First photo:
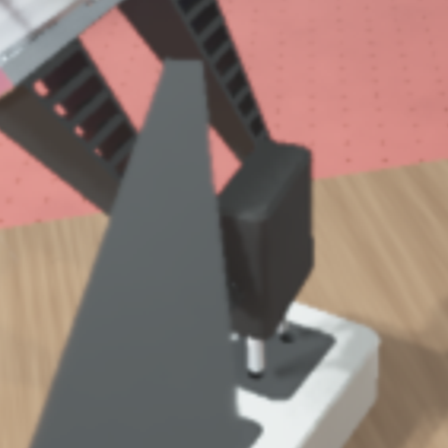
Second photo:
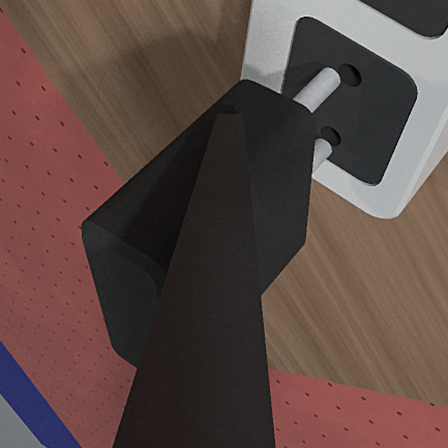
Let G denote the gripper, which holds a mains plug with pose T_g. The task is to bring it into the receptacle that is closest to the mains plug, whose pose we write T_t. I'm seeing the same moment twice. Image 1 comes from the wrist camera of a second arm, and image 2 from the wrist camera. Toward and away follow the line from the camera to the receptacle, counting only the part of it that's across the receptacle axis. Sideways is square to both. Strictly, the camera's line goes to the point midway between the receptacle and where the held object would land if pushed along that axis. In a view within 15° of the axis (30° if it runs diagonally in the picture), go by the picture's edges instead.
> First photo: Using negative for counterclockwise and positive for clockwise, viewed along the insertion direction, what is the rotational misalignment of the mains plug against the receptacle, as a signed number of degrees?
-9°

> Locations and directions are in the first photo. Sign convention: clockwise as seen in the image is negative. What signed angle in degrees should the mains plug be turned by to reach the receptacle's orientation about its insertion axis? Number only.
-9

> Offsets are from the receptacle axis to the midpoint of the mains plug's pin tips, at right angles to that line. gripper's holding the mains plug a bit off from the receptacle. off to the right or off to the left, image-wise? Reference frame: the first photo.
to the left

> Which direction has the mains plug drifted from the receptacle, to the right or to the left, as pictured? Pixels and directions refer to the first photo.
It has drifted to the left.

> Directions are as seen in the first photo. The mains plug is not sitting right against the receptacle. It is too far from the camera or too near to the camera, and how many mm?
Too near to the camera, by 2.3 mm.

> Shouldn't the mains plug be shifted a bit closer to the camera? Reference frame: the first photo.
No

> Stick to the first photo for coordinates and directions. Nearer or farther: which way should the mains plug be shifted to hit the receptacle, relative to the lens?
Farther
